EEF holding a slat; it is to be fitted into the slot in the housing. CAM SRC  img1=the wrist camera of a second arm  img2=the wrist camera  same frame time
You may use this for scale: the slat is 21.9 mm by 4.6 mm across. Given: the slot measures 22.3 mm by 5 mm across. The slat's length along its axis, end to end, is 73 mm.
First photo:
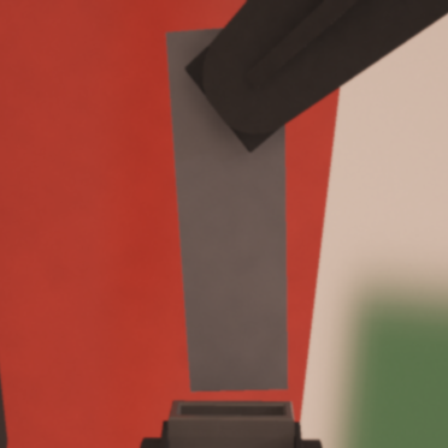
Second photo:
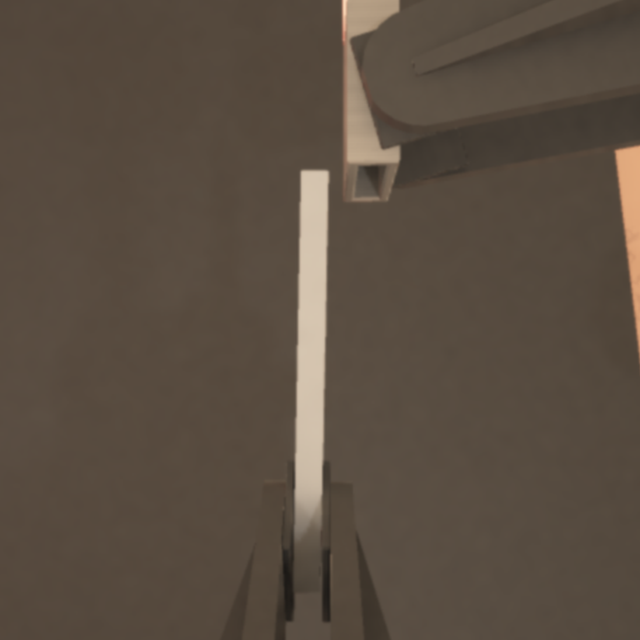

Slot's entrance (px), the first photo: (231, 408)
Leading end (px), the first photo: (239, 387)
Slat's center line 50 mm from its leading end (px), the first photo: (229, 158)
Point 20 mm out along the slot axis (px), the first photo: (230, 320)
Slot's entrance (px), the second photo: (369, 184)
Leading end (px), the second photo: (315, 185)
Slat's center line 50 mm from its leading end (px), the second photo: (310, 452)
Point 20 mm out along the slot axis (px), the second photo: (369, 289)
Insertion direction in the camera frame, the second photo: [0.00, -1.00, 0.03]
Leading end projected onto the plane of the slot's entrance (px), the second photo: (315, 182)
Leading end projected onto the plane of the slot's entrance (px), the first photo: (239, 389)
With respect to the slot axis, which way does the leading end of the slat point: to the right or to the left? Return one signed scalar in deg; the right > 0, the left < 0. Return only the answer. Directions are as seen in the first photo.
+2
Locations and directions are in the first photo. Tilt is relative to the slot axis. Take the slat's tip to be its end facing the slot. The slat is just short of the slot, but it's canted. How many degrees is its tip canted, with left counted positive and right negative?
-2°
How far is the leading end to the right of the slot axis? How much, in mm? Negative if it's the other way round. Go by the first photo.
+1.7
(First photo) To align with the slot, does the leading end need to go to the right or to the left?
Left
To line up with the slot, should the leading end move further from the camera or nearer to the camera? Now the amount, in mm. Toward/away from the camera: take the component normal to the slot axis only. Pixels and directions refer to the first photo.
Nearer, 10.1 mm
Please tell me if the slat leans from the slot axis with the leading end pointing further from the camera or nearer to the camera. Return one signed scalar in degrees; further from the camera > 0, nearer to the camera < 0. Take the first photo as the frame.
-1
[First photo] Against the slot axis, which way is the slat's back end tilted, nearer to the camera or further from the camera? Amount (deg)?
Further, 1°
